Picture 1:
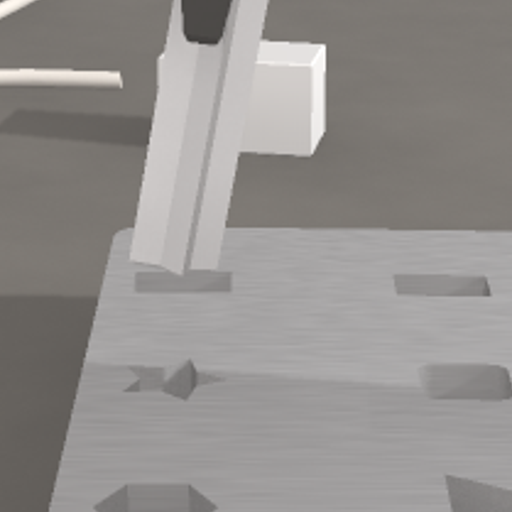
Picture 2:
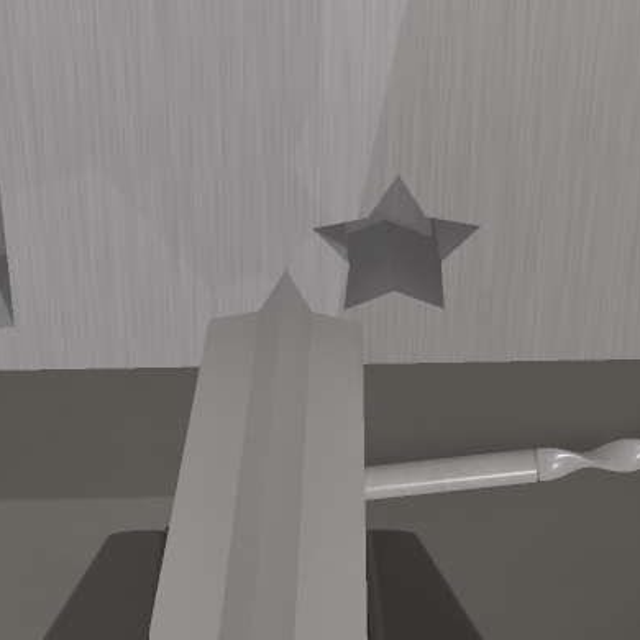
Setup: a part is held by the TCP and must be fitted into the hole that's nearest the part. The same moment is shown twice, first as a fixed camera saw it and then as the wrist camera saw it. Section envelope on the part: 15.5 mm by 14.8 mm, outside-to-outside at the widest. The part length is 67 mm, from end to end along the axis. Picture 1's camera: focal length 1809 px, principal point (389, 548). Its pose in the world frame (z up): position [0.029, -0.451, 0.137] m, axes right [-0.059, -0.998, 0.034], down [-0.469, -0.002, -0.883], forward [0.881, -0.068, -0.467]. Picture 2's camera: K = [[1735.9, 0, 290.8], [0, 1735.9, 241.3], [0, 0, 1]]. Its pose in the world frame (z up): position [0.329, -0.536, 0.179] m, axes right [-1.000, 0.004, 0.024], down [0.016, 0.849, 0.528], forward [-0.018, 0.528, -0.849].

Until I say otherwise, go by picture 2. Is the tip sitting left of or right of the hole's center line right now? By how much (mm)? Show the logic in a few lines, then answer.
Tip at (285, 341), hole at (395, 250)
Gap along the axis ≈ 16.1 mm
Pushed straight in, it lands at (282, 256)
Its miss has a component of 113.3 px left
Scale that way ≈ 9.11 px/mm
Offset = 113.3 / 9.11 = 12.4 mm
So: left, 12.4 mm
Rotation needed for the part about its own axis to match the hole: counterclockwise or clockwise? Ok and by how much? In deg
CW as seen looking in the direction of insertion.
counterclockwise, 1°
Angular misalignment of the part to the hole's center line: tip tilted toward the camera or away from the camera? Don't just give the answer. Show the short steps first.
If it were straight, the part would be seen about 35° from end-on
It's seen about 24° from end-on
Its back end leans 35 - 24 = 11° toward the camera, so its tip points away from the camera
So: away
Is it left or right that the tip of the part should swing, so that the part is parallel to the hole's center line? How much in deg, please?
left, 2°
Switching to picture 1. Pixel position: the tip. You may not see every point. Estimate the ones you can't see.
(168, 264)
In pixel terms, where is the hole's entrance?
(171, 379)
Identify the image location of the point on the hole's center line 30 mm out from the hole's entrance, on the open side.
(166, 207)
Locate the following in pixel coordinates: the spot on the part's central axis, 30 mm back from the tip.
(200, 90)
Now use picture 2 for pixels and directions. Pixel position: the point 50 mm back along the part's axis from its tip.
(262, 614)
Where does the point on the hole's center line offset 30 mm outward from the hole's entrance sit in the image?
(419, 418)
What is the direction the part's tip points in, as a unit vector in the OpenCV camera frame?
[0.03, -0.36, 0.93]
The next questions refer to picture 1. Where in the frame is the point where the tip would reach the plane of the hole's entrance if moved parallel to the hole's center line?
(171, 351)
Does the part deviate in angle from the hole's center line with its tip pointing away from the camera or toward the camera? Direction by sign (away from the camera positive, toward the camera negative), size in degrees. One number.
-3
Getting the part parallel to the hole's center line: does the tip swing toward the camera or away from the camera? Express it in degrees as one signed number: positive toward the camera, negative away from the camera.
-3
